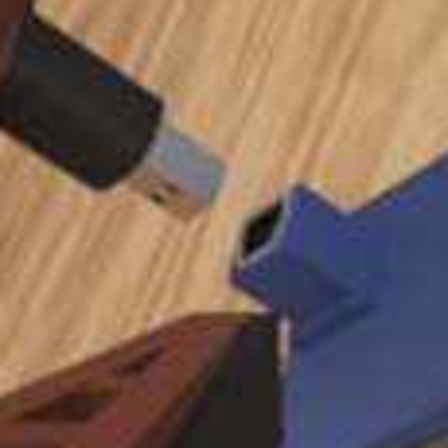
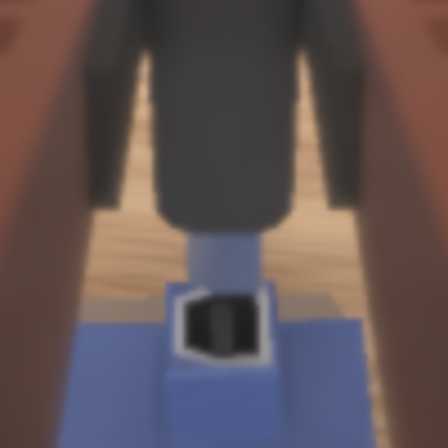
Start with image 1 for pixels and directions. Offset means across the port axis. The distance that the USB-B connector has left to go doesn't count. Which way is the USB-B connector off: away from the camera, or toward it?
away

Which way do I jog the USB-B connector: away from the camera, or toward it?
toward

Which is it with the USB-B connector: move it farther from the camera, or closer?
Move it closer to the camera, 0.8 mm.
